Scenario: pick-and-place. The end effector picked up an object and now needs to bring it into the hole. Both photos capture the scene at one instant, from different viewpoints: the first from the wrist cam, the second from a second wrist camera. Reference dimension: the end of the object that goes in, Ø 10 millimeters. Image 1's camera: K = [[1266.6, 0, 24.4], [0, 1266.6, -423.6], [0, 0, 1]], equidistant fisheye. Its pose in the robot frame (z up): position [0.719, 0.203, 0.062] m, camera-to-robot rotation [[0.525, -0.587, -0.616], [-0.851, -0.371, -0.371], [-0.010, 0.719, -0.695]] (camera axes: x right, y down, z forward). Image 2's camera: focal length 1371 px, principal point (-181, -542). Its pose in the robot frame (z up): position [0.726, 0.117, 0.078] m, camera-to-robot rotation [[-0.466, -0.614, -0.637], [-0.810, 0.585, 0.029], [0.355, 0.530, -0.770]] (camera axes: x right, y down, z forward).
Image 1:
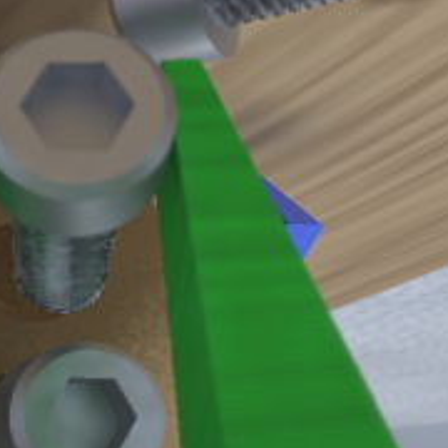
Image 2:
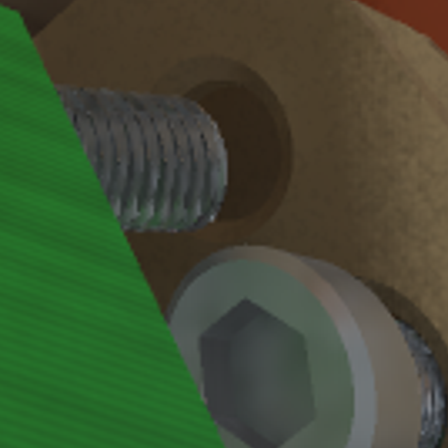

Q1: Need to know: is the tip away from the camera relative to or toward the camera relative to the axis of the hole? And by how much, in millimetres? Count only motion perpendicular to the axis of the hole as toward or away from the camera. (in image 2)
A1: Toward, 2.5 mm
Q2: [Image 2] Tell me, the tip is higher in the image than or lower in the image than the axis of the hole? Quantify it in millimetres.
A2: Lower, 2.0 mm
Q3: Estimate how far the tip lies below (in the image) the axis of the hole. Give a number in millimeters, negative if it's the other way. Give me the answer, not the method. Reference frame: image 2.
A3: 2.0
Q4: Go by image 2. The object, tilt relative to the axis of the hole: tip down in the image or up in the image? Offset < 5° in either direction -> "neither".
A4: Up
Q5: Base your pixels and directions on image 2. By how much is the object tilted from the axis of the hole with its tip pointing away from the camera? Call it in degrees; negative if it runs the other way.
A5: -16
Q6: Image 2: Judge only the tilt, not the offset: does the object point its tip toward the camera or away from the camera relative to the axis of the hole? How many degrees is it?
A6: Toward, 16°
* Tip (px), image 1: (60, 271)
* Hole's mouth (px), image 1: (31, 260)
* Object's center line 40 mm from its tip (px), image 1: (77, 109)
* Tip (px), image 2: (185, 163)
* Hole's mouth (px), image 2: (211, 145)
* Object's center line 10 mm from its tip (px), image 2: (91, 157)
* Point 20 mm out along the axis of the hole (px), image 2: (92, 105)
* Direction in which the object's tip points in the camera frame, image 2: [0.85, 0.28, 0.45]
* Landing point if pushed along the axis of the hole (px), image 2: (235, 179)
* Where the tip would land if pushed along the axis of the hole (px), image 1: (32, 287)
